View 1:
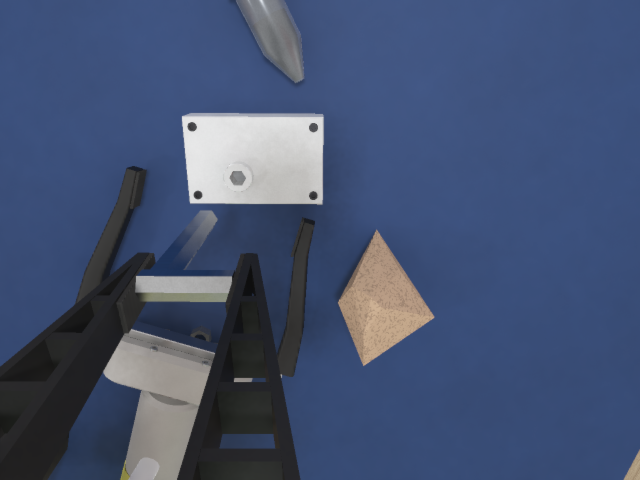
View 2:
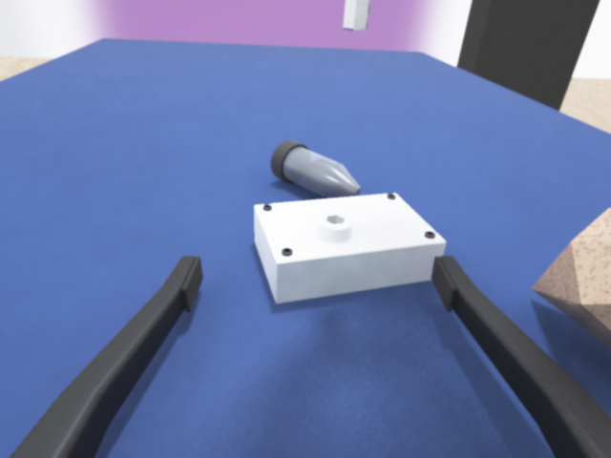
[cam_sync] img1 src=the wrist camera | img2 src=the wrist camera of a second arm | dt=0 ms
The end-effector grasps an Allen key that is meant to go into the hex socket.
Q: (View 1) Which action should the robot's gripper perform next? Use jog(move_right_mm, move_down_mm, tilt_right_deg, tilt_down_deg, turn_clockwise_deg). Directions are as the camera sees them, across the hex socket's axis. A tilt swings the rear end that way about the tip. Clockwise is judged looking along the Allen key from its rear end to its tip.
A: jog(0.0, 0.2, 0, 0, 0)
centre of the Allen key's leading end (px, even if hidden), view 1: (207, 219)
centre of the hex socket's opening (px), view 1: (237, 178)
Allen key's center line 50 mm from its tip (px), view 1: (169, 268)
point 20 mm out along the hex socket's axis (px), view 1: (231, 186)
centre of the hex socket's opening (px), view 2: (335, 219)
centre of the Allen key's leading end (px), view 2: (355, 29)
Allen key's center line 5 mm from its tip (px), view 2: (356, 13)
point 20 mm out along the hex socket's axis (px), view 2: (339, 178)
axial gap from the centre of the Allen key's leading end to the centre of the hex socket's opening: 76.3 mm
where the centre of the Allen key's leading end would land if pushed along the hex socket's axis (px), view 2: (335, 219)
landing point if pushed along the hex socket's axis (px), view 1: (237, 177)
